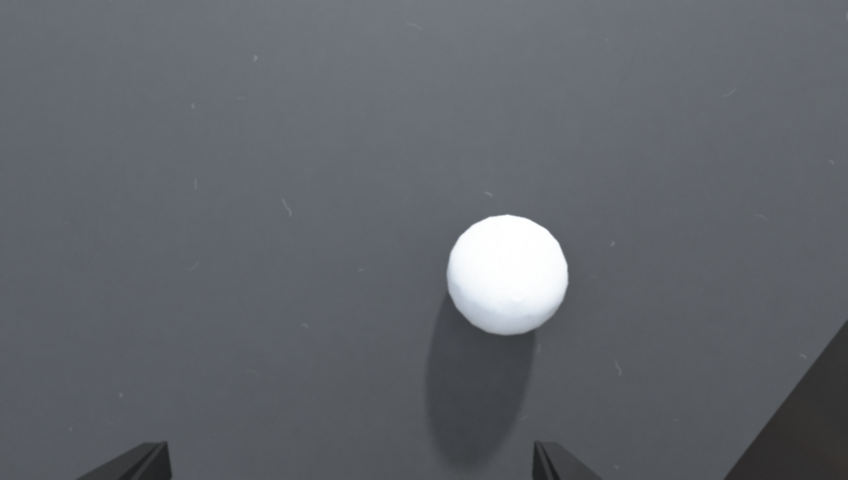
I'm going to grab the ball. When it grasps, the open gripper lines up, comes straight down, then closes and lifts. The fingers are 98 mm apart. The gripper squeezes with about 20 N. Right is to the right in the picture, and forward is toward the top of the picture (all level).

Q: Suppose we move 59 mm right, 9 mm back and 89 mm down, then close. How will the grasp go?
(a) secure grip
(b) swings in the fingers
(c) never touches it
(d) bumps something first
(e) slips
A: e
